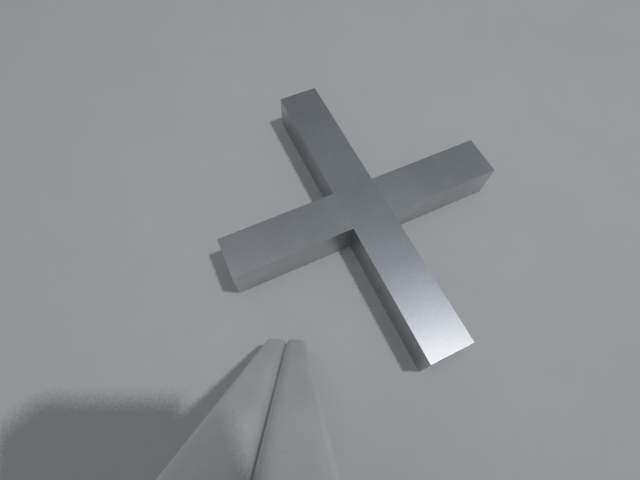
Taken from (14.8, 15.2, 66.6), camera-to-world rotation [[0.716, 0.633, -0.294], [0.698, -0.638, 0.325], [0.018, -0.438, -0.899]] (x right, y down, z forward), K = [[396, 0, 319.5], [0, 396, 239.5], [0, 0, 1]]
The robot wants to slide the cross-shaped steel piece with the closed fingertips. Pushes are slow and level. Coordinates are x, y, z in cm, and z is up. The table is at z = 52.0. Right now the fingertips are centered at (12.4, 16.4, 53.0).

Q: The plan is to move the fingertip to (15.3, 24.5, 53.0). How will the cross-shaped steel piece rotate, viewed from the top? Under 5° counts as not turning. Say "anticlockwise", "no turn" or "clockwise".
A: anticlockwise
